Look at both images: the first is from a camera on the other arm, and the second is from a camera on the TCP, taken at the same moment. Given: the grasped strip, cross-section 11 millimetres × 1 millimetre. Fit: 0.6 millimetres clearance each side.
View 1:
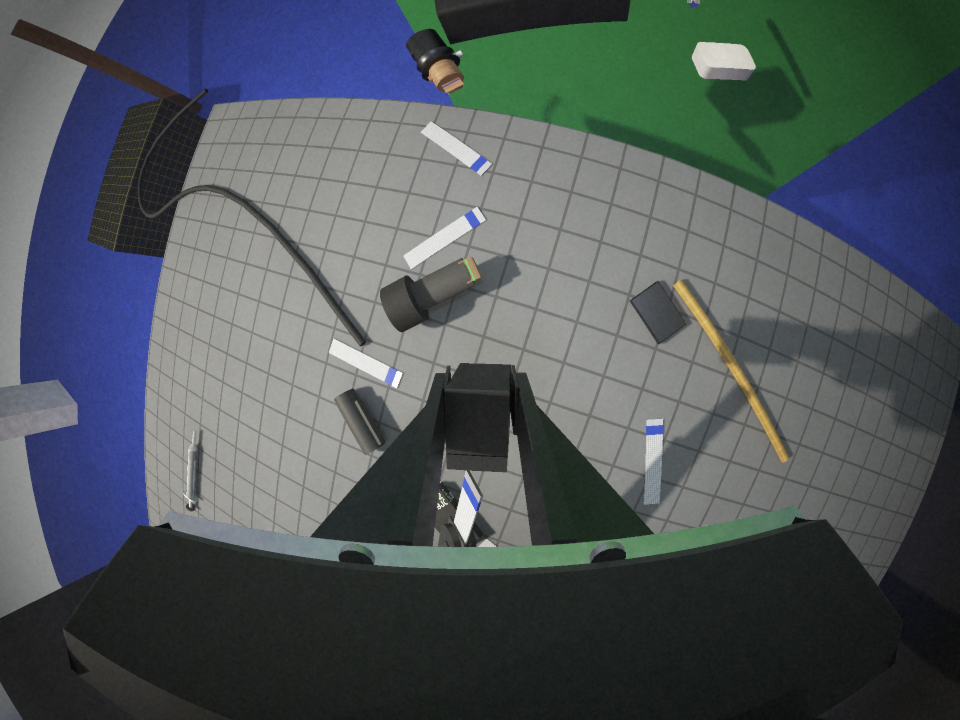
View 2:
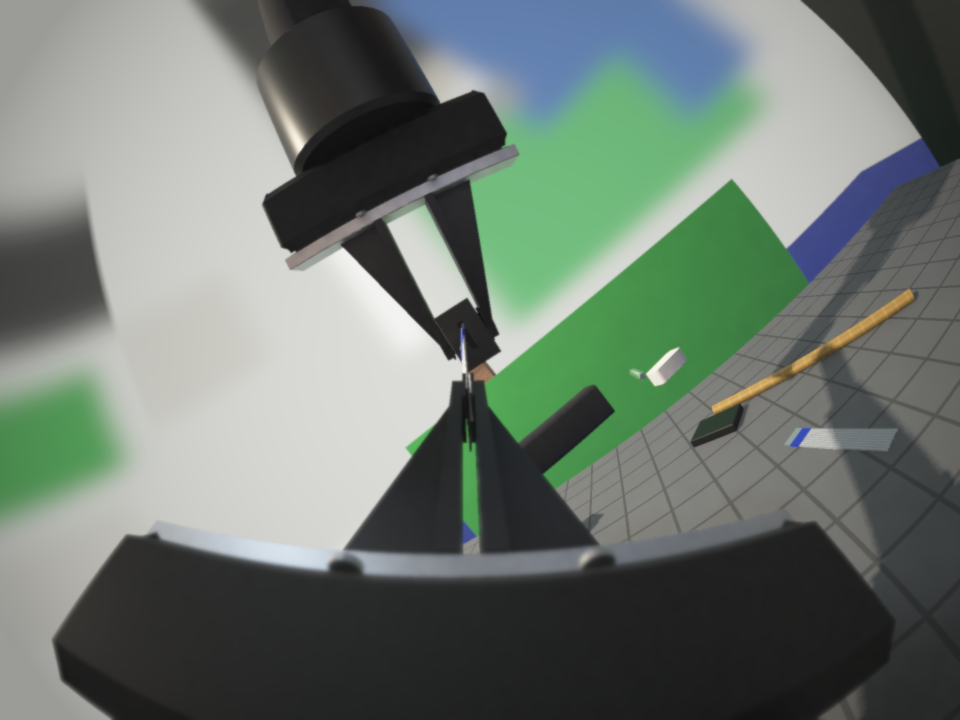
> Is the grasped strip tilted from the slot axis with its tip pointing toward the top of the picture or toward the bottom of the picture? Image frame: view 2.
Up
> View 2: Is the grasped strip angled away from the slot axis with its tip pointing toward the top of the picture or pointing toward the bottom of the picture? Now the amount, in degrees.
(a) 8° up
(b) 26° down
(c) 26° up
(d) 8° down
c
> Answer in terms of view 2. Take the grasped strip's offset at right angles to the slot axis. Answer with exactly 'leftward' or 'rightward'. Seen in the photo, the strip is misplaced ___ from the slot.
leftward
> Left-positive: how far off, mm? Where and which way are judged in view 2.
2.0 mm
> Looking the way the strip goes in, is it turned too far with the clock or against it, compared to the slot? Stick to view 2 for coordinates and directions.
With it
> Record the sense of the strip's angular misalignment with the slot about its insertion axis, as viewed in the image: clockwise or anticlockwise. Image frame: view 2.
clockwise
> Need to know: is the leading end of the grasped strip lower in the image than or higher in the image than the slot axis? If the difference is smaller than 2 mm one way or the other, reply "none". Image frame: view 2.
none
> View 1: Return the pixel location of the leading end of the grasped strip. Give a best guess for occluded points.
(474, 482)
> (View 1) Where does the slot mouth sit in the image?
(481, 449)
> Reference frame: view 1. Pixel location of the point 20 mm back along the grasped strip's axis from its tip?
(466, 511)
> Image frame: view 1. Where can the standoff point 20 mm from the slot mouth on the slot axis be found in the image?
(480, 502)
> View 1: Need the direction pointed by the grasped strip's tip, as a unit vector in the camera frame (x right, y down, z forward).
[0.16, -0.76, -0.63]
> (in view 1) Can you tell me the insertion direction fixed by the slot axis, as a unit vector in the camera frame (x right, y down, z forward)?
[0.01, -0.97, -0.25]
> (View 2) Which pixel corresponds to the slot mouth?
(467, 335)
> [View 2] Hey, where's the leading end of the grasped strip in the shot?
(462, 336)
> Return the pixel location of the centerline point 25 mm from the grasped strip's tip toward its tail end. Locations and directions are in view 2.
(465, 370)
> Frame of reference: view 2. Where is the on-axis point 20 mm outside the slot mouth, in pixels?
(467, 335)
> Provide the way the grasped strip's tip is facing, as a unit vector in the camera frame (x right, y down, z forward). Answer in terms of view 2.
[-0.08, -0.51, 0.86]
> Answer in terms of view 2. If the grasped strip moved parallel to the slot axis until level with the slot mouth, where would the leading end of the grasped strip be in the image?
(462, 336)
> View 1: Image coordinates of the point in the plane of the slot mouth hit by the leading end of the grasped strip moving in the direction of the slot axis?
(474, 450)
